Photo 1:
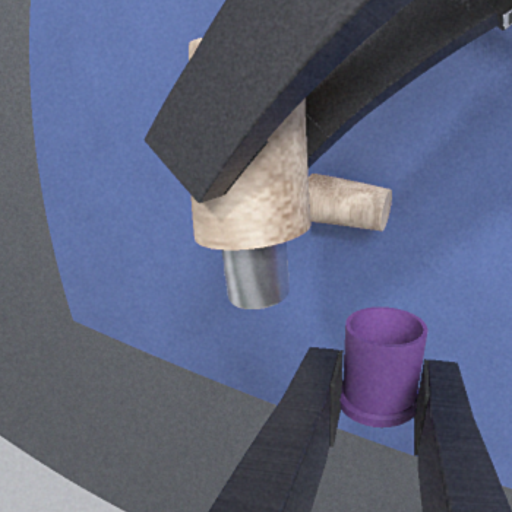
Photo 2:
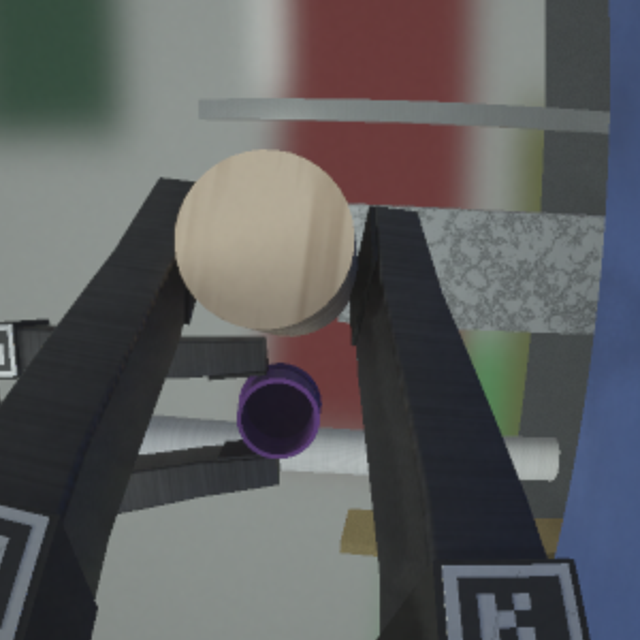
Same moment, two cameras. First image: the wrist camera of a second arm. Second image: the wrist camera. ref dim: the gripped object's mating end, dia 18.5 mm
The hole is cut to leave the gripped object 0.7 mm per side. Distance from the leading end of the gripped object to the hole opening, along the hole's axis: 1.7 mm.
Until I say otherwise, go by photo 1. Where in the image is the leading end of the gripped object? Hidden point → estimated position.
[259, 294]
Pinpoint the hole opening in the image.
[386, 325]
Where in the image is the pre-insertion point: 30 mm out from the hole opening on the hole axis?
[399, 218]
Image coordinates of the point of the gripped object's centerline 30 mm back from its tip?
[250, 196]
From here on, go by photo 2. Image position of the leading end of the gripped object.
[295, 273]
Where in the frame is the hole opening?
[278, 419]
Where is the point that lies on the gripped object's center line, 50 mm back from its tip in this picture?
[277, 253]
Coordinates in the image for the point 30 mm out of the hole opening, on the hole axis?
[274, 444]
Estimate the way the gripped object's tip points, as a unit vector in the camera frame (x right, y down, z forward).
[0.03, 0.13, 0.99]
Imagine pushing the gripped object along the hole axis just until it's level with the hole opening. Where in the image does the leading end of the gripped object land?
[294, 273]
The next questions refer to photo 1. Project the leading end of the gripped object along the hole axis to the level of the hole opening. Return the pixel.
[259, 299]
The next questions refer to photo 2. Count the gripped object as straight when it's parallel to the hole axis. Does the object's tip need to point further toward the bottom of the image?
No
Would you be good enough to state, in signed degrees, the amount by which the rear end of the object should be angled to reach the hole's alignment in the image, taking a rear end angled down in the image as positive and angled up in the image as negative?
+2°
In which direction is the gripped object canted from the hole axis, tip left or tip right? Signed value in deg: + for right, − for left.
4
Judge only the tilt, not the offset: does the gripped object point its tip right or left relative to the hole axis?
Right
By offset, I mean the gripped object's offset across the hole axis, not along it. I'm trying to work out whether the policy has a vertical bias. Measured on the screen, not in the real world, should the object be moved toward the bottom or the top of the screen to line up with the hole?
Bottom
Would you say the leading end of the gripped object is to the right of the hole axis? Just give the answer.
Yes
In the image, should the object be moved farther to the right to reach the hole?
No
